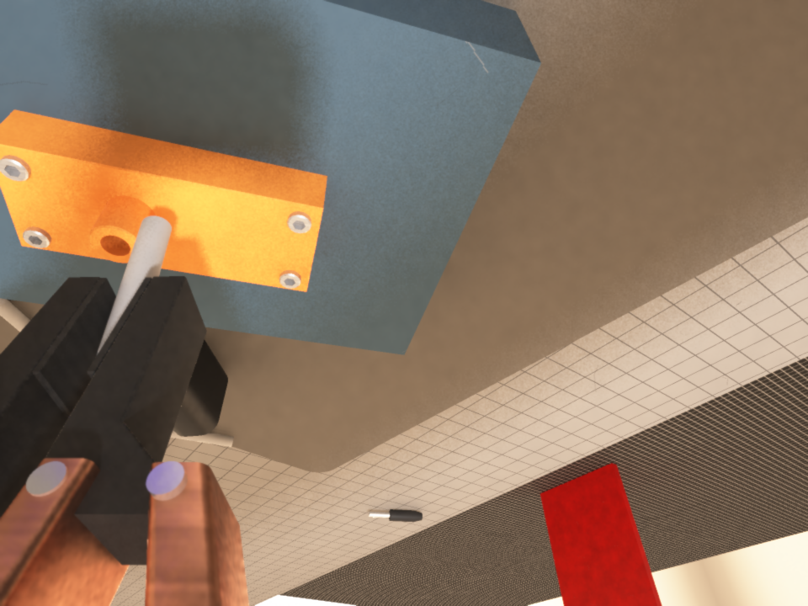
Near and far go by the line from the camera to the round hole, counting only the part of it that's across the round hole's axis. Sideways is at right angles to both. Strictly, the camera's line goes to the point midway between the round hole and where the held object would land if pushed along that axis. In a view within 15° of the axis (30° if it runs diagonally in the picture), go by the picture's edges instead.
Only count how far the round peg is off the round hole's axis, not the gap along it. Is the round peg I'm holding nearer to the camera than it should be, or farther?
It's nearer than it should be.
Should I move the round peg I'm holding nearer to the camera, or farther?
I should move it farther.
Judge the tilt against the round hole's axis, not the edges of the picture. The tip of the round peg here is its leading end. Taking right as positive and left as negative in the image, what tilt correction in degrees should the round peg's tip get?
4.5°
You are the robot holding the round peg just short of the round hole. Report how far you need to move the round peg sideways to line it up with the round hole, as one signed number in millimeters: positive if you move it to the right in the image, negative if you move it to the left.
-6 mm
